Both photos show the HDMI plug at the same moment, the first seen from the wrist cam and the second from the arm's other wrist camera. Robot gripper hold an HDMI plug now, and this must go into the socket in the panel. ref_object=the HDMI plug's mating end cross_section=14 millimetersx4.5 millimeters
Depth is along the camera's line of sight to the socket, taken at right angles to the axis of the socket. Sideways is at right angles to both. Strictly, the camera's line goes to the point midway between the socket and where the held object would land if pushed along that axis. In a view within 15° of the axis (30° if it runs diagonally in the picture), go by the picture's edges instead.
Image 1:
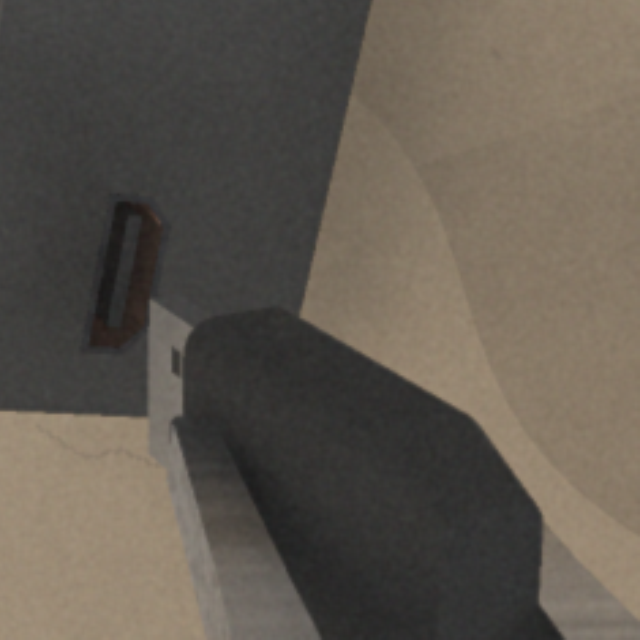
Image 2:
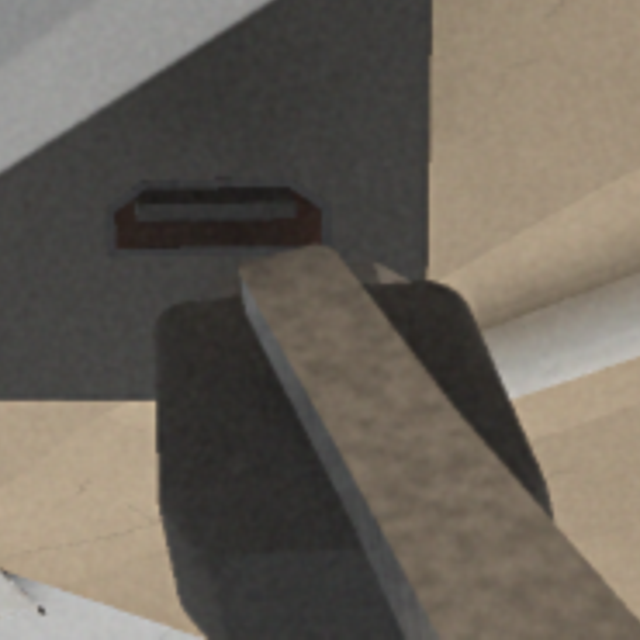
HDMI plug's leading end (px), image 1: (170, 371)
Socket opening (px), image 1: (127, 276)
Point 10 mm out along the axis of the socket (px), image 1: (173, 328)
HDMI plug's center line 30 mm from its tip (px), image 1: (442, 575)
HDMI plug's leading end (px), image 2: (300, 297)
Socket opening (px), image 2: (216, 217)
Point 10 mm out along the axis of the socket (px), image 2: (240, 297)
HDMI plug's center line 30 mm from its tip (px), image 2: (362, 574)
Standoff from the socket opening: 11 mm
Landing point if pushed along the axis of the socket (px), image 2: (270, 213)
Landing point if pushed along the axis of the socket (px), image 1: (123, 313)
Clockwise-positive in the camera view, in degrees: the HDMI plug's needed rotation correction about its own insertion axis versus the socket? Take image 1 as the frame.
9°
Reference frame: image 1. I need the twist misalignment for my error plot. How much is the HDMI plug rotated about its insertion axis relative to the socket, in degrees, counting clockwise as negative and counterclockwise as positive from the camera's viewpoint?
9°
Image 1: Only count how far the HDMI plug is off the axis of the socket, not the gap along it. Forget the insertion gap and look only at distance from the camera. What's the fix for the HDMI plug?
Move it toward the camera.
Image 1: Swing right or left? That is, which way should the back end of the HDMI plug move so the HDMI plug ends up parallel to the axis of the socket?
Left
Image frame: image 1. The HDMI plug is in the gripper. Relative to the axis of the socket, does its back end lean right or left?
Right
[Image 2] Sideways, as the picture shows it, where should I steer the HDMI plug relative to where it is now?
Further left
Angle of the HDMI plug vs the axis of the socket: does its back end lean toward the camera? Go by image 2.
Yes
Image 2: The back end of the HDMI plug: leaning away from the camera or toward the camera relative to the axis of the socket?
Toward
